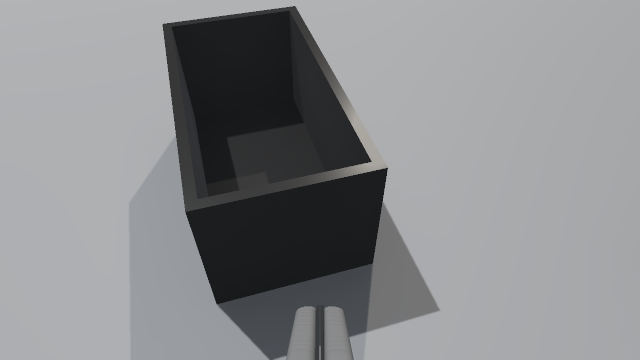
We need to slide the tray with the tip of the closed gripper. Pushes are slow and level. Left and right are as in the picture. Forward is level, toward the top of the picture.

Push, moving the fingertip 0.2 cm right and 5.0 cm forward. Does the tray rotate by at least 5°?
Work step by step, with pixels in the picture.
The push goes from [320, 314] to [325, 190].
In the picture, it goes mostly up.
The center of mass is at [262, 144]. Projected to the push's height, it's at [259, 126].
The push's line passes right of the center of mass.
Pushing up, right of the center of mass, turns it counterclockwise.
Answer: Yes.
